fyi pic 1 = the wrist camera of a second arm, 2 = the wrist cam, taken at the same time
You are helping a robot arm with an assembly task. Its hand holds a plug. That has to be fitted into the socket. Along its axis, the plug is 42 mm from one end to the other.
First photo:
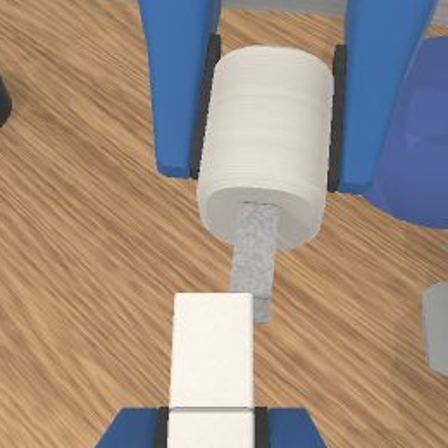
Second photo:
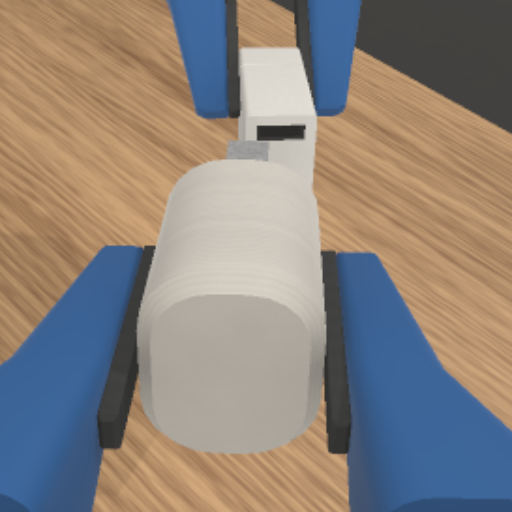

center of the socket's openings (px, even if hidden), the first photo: [215, 318]
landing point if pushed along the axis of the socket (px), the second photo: [247, 171]
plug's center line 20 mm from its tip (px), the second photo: [241, 255]
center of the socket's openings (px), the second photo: [279, 165]

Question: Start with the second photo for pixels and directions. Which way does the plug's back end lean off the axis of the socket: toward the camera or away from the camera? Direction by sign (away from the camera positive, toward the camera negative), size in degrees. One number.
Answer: -6
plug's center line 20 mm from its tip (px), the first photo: [261, 197]

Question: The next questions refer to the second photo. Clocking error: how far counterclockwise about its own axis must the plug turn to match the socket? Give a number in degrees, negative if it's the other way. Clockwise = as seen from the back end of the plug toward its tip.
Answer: 0

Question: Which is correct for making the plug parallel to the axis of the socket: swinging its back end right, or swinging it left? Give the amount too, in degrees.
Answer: 5 degrees right

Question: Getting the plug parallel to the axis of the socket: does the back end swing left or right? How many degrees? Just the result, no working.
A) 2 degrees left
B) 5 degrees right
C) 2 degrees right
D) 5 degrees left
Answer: B
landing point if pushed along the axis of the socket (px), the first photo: [249, 321]

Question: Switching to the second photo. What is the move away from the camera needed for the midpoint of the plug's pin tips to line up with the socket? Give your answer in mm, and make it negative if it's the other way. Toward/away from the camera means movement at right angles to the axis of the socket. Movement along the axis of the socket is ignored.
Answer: -0.4
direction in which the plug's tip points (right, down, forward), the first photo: [-0.11, 0.92, -0.37]
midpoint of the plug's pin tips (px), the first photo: [249, 310]
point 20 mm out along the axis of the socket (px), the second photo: [293, 249]

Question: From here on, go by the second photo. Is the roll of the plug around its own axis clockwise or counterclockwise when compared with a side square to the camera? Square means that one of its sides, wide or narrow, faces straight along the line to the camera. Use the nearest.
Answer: counterclockwise
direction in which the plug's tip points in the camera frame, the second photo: [-0.01, -0.43, 0.90]
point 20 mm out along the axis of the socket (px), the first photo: [217, 208]
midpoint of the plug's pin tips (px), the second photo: [248, 178]

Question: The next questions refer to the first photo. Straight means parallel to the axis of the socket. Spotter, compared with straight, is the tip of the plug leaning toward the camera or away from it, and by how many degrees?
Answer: Away from the camera, 6°

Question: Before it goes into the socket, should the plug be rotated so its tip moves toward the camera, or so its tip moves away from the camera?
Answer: It should be rotated so its tip moves toward the camera.
